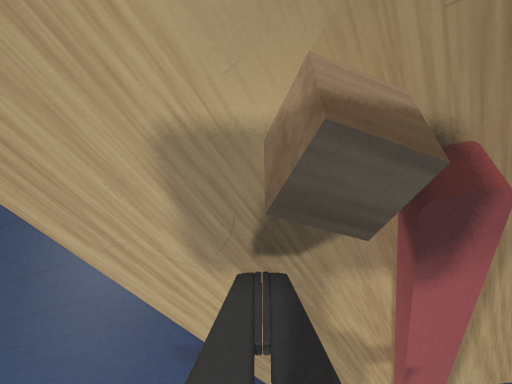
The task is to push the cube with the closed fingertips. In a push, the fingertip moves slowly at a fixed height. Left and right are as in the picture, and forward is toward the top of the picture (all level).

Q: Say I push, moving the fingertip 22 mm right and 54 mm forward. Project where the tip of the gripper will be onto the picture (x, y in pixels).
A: (369, 141)

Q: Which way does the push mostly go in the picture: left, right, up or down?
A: up

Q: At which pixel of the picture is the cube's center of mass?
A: (339, 149)

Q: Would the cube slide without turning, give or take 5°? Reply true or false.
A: false
